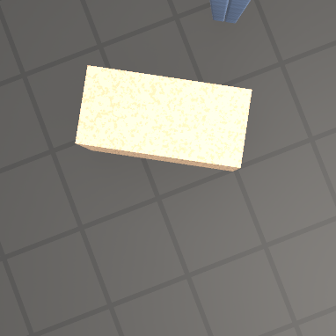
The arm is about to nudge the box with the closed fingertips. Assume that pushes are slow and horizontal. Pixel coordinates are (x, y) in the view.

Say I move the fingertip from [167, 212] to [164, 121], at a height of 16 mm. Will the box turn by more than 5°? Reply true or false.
false

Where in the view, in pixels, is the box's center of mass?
[165, 122]

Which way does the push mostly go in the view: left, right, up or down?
up
